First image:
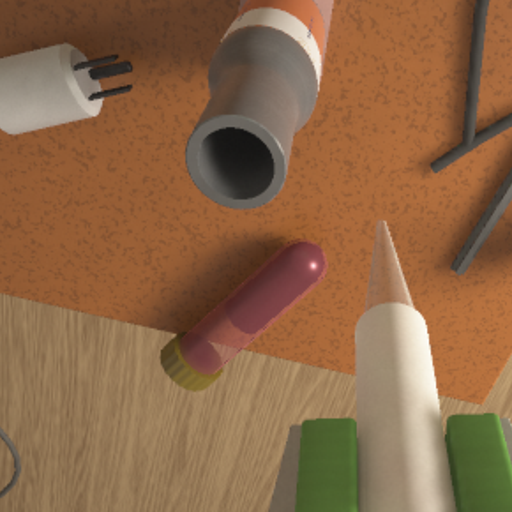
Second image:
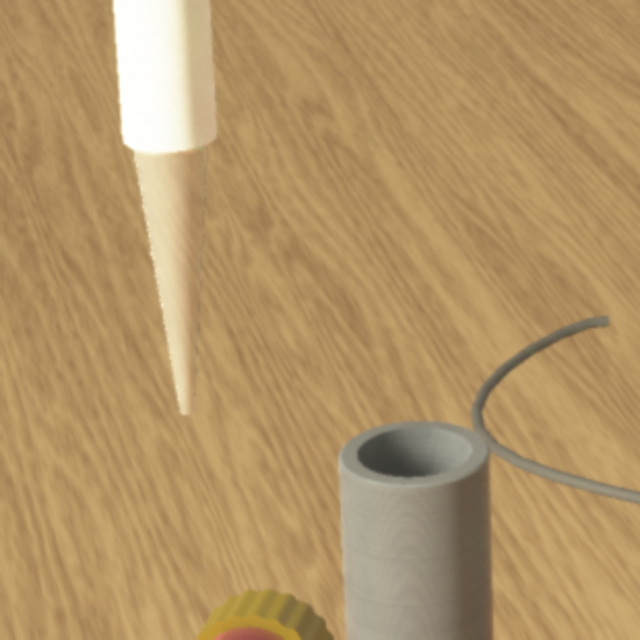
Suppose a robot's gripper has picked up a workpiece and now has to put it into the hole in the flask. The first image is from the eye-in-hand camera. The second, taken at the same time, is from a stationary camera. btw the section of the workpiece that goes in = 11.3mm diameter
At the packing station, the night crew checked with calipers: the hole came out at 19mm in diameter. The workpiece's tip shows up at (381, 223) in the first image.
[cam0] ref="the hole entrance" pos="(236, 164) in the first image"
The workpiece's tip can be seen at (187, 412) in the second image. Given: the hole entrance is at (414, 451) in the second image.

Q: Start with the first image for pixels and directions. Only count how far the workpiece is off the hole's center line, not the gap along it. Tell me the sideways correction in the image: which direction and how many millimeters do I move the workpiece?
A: Left, 37.1 mm

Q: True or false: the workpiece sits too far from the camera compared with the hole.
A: True
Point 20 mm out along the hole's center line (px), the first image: (224, 198)
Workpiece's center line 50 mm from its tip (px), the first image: (392, 343)
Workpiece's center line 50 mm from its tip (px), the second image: (169, 115)
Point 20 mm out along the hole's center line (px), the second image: (411, 342)
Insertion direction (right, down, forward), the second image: [-0.03, 0.94, 0.34]
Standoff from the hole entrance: 14.6 mm
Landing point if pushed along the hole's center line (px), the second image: (192, 494)
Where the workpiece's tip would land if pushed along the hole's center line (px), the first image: (379, 198)
